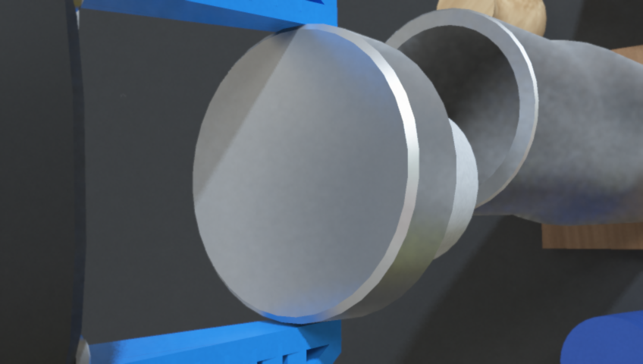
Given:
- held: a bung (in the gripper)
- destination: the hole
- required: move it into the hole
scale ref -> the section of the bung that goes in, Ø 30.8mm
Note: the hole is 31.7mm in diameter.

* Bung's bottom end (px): (406, 185)
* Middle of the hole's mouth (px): (439, 112)
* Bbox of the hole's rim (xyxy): [369, 25, 519, 198]
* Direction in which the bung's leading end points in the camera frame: [0.64, 0.06, 0.77]
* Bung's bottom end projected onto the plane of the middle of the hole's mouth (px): (435, 186)
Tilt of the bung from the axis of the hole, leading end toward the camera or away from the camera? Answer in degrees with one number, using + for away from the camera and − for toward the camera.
0
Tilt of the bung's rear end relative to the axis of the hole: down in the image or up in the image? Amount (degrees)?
Up, 2°
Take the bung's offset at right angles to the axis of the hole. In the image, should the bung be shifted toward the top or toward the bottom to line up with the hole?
Toward the top
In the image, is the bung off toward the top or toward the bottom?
Bottom
